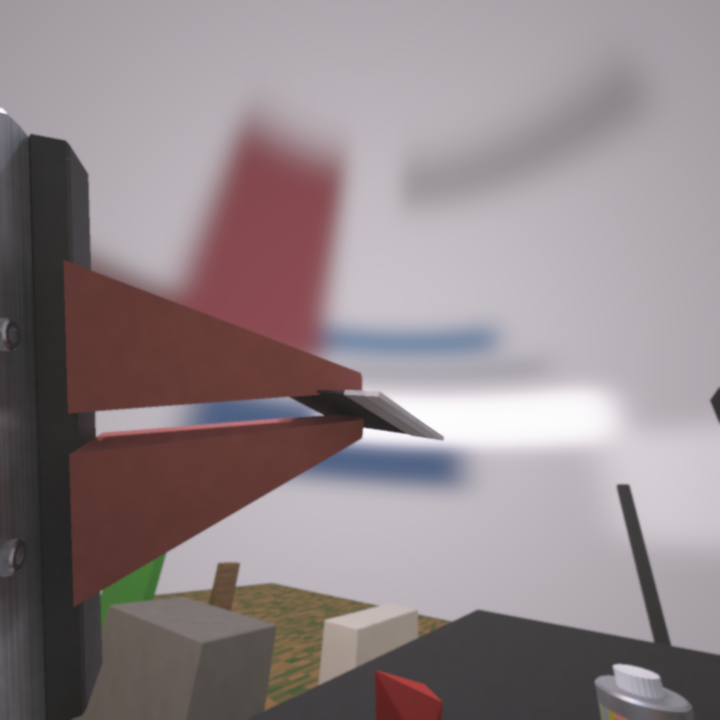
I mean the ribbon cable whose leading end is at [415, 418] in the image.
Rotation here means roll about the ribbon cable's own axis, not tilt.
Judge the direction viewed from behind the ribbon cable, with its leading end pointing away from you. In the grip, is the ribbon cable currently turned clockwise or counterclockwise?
counterclockwise
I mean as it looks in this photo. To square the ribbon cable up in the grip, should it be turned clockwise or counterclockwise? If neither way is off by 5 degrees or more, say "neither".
counterclockwise
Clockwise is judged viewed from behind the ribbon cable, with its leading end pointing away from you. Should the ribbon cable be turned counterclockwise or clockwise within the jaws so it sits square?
clockwise
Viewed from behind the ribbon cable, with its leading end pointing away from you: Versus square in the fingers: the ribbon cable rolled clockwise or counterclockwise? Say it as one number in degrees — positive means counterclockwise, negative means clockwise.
28.8
